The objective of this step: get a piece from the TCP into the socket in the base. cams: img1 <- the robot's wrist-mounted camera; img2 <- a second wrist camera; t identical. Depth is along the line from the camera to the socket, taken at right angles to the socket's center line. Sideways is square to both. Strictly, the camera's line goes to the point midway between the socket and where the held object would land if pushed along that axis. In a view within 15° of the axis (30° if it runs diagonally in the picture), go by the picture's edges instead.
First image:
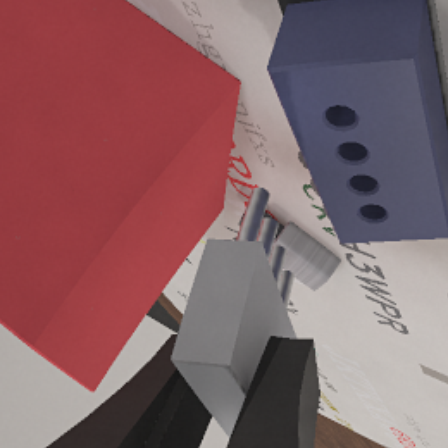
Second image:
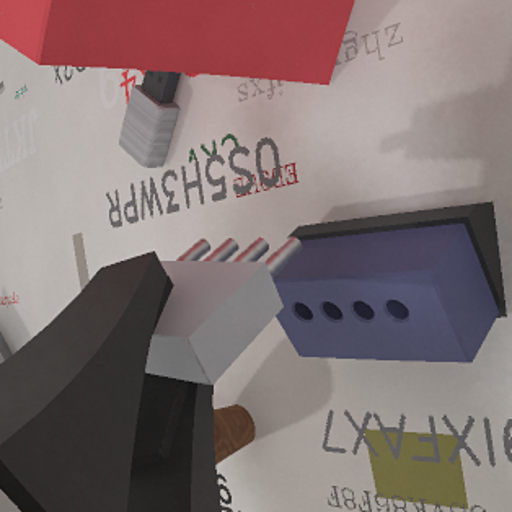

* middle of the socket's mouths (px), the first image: (357, 170)
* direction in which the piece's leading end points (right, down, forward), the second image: [0.39, -0.52, 0.76]
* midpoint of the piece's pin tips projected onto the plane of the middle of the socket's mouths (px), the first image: (276, 227)

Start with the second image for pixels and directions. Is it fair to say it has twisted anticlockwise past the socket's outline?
No

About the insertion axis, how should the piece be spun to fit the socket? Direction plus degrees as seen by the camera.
CCW 6.8°
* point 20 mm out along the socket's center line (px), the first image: (344, 277)
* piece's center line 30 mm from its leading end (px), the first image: (237, 389)
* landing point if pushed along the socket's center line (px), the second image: (253, 238)
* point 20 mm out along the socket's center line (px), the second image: (290, 382)
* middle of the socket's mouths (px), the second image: (346, 312)
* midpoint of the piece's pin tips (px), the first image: (274, 237)
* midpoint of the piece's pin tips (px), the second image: (247, 244)

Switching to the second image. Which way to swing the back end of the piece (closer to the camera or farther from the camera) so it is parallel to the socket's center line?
farther

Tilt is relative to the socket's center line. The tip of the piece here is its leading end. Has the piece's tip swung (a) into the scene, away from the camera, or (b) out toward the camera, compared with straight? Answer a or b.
a
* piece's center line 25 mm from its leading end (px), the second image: (165, 320)

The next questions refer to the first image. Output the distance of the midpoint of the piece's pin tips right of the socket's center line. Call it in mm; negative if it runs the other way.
-12

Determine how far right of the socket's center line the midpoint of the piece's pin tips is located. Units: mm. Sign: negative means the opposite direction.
-12
